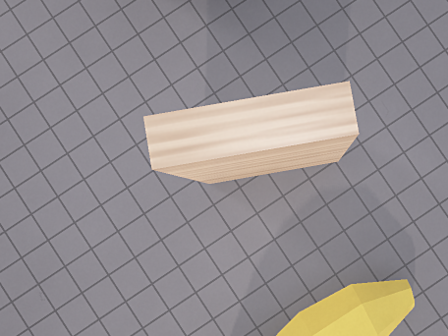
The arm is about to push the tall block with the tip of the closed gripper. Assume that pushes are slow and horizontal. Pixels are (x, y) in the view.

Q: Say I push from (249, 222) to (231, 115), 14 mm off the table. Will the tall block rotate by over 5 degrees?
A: Yes
